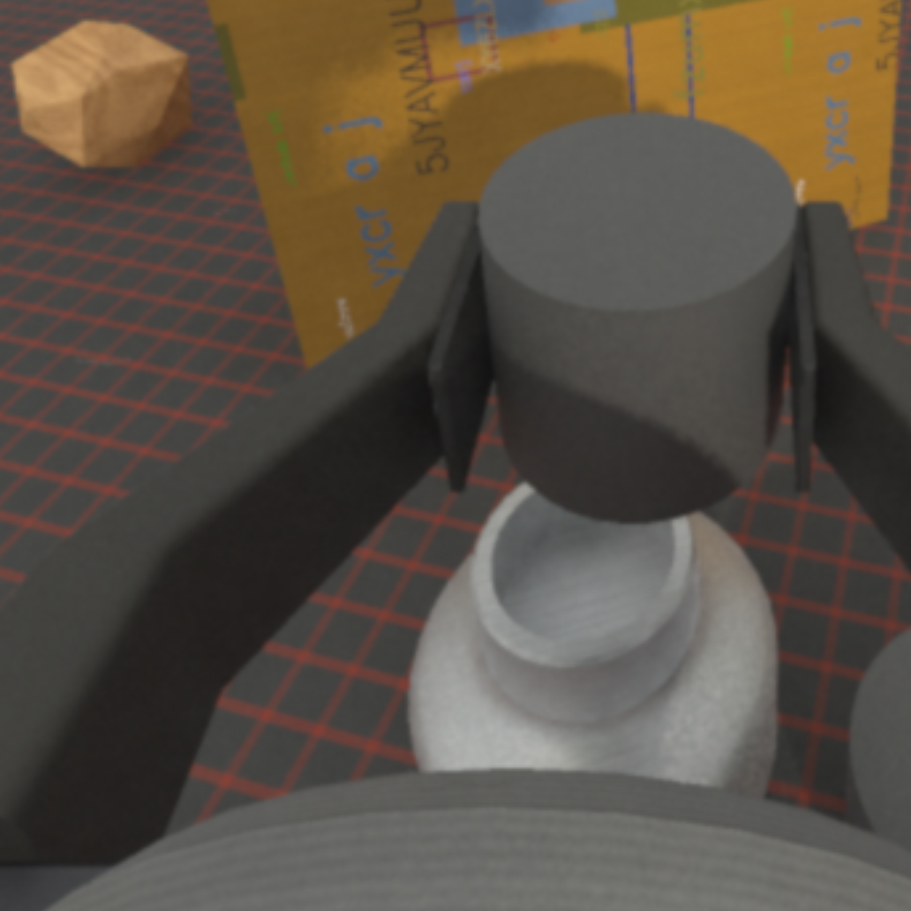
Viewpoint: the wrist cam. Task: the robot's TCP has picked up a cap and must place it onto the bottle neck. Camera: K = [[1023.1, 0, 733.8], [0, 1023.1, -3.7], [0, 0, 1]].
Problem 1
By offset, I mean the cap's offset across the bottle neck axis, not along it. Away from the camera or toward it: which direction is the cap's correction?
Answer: Away from the camera.
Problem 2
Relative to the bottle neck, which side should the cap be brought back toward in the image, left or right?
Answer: Left
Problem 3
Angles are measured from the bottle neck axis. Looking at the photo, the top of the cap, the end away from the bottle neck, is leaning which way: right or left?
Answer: right
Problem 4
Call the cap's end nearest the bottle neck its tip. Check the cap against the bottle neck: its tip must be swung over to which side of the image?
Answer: Right
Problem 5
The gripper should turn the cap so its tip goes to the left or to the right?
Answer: So the tip goes to the right.
